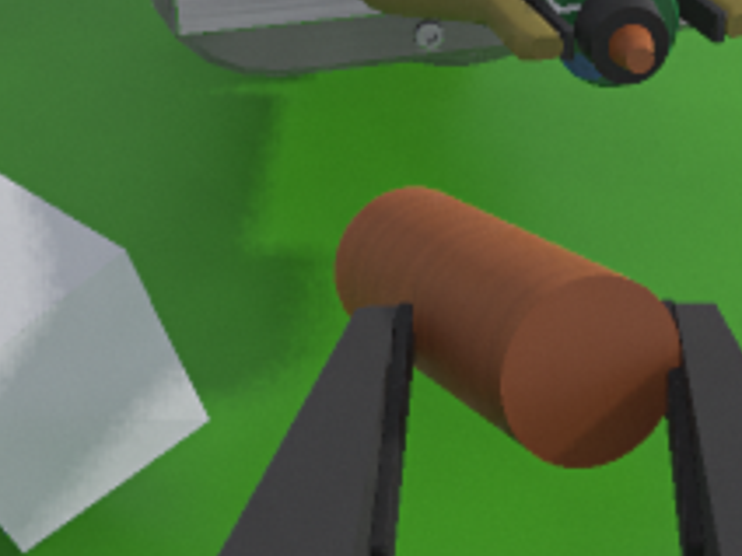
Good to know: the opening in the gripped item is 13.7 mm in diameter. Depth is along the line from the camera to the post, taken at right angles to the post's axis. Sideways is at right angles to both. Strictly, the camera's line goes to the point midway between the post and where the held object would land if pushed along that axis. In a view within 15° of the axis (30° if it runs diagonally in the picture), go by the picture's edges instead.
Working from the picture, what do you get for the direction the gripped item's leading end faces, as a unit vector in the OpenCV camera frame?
[-0.42, -0.26, 0.87]
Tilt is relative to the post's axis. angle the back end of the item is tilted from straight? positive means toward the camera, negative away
+4°
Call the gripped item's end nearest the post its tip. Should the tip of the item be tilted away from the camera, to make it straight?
No
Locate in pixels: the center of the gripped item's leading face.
(409, 265)
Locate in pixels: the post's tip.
(640, 60)
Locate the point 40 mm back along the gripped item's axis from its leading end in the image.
(585, 368)
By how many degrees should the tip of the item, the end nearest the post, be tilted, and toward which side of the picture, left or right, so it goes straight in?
19° to the right
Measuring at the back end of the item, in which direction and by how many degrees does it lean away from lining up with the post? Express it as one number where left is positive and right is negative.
-19°
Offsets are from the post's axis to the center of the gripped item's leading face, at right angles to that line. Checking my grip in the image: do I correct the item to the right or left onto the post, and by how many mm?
Right, 34.5 mm
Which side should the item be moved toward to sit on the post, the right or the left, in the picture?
right
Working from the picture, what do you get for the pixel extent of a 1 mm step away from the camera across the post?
7.0
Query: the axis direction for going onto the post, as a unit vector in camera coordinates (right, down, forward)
[-0.16, -0.48, 0.86]
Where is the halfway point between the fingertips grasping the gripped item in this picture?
(536, 323)
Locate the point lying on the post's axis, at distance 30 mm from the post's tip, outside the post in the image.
(698, 142)
